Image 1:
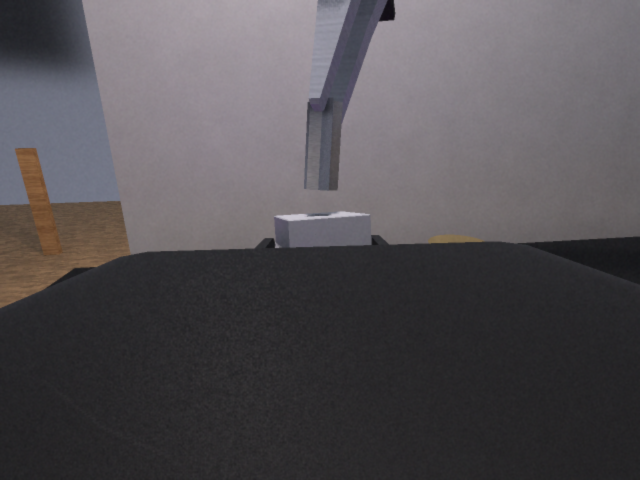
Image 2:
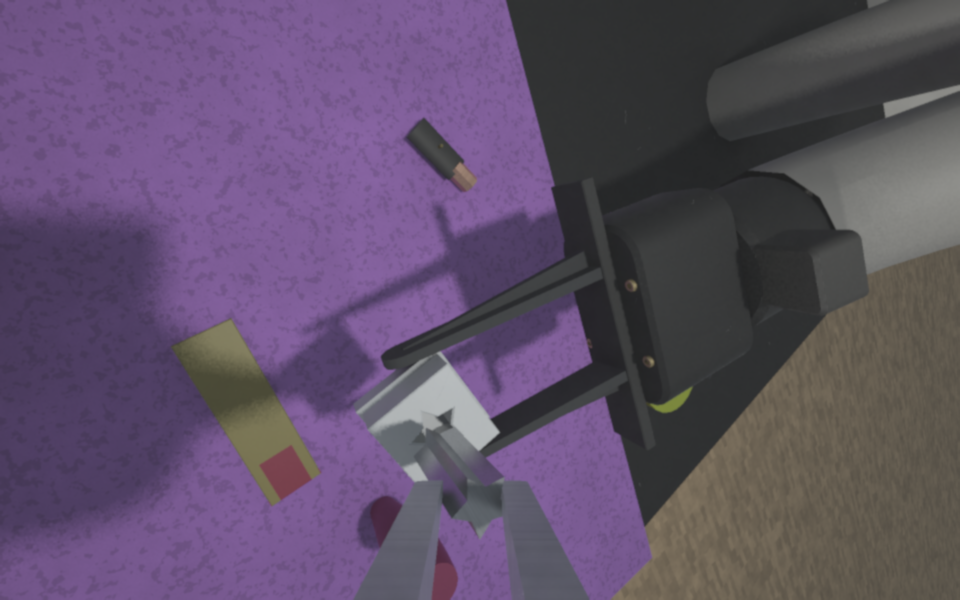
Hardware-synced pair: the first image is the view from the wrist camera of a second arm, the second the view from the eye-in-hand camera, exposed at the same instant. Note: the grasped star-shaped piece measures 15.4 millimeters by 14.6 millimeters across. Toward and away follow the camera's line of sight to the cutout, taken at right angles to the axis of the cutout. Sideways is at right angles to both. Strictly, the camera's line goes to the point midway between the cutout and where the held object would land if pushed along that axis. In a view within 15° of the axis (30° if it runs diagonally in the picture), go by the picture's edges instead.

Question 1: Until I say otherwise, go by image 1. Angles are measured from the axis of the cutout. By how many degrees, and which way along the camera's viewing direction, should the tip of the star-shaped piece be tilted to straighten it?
2° toward the camera

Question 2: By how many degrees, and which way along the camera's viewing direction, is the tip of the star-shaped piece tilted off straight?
2° away from the camera

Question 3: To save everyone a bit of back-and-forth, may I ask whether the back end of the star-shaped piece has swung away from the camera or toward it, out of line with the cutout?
Toward

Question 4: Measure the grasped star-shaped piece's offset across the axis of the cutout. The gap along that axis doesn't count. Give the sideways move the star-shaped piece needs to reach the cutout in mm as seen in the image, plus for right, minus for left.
-1 mm

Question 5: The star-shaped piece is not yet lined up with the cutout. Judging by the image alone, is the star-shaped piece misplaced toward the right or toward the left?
Toward the right

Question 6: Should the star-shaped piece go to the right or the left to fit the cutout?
It should go to the left.

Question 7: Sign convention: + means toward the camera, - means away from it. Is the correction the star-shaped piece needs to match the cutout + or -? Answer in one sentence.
The correction is +.

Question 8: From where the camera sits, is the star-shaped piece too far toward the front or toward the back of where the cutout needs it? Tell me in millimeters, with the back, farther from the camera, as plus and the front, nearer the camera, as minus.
+3 mm

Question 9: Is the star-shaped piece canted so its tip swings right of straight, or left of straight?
Left

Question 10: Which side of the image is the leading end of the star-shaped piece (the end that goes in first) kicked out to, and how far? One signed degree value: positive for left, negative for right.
6°
